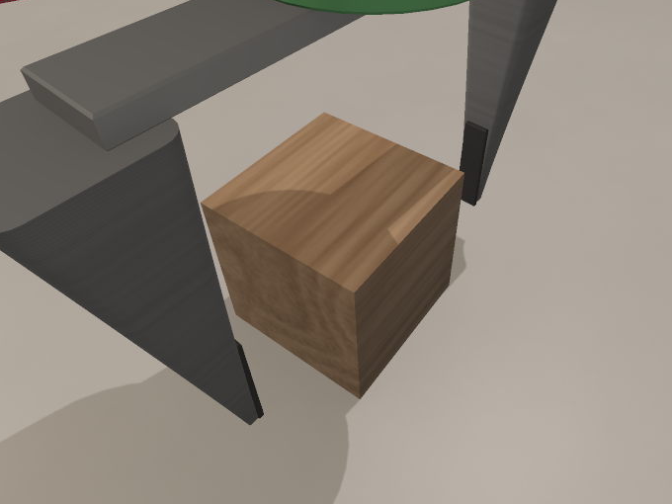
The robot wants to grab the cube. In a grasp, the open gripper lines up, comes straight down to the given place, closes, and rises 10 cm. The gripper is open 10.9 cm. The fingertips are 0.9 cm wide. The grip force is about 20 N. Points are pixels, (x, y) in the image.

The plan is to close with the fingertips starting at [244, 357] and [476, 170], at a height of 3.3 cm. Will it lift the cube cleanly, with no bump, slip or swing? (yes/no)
yes
